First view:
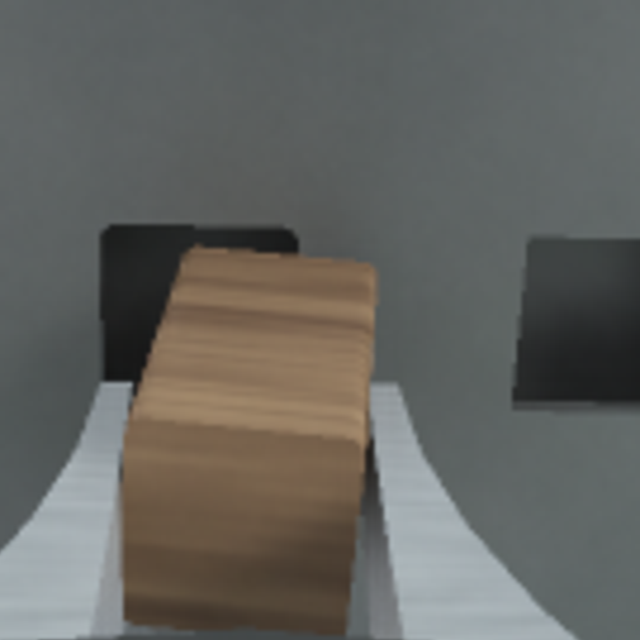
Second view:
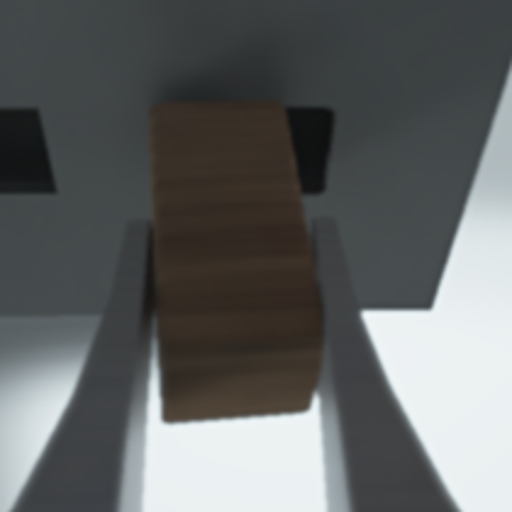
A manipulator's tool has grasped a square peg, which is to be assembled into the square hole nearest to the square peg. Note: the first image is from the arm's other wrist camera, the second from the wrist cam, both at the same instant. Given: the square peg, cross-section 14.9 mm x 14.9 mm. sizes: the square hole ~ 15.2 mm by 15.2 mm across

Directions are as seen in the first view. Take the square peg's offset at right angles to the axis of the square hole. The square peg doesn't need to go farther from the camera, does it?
No, it doesn't.
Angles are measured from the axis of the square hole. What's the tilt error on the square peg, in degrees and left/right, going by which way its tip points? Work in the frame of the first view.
5° right
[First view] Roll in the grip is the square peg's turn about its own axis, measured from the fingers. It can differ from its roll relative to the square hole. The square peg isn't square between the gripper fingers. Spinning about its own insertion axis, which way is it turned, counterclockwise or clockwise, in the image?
clockwise
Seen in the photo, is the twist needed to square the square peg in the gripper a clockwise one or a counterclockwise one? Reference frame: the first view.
It's a counterclockwise twist.
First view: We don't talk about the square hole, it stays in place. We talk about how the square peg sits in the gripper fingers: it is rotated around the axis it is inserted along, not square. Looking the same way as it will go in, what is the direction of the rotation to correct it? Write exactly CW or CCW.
CCW
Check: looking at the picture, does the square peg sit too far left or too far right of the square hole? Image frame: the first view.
Too far right
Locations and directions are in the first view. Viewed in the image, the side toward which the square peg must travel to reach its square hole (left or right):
Left
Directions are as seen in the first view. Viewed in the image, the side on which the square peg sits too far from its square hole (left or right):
Right
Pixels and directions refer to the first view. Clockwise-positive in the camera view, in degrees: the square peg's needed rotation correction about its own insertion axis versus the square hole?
-3°
